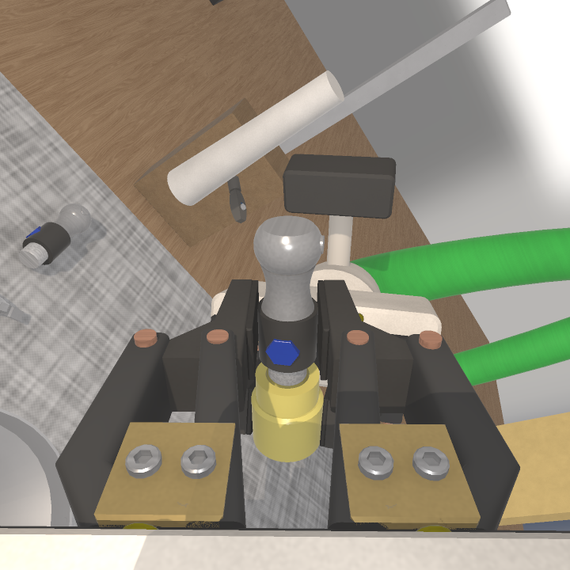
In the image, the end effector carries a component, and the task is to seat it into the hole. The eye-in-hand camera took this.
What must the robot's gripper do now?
It's lined up and straight, so push it straight in.
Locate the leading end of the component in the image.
x=287, y=373
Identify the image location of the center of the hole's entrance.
x=287, y=373
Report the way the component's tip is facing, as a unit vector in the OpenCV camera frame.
[0.00, 0.87, 0.50]
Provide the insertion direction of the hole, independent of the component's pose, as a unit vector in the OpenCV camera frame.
[0.00, 0.87, 0.50]
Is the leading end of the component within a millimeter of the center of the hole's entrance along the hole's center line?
Yes
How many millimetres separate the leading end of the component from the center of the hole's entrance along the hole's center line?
0.2 mm
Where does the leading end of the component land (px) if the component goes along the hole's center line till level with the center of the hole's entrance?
x=287, y=373
